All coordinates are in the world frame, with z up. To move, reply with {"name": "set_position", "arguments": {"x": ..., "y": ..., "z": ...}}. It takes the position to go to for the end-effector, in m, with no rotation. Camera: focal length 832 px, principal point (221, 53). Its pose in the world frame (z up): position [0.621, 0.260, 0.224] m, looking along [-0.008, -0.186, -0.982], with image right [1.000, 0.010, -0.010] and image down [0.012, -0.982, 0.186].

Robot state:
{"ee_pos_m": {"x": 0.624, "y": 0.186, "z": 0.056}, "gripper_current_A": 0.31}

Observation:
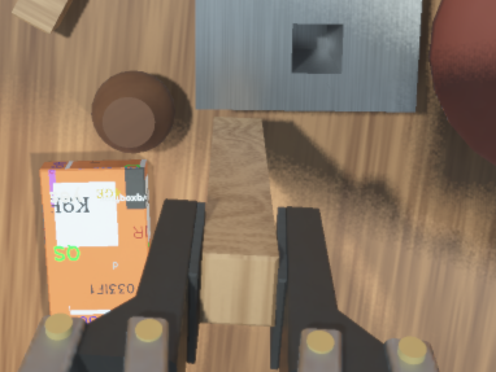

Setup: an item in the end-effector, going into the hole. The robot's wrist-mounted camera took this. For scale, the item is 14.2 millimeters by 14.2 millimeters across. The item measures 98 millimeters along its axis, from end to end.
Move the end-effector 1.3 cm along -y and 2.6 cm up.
{"name": "set_position", "arguments": {"x": 0.624, "y": 0.173, "z": 0.082}}
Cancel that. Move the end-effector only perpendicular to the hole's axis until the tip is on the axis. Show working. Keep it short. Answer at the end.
Now at {"x": 0.624, "y": 0.186, "z": 0.056}
Move by {"x": 0.024, "y": 0.028, "z": 0.000}
x: 0.624 + 0.024 = 0.648
y: 0.186 + 0.028 = 0.214
z: 0.056 + 0.000 = 0.056
Answer: {"name": "set_position", "arguments": {"x": 0.648, "y": 0.214, "z": 0.056}}
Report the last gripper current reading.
0.31 A
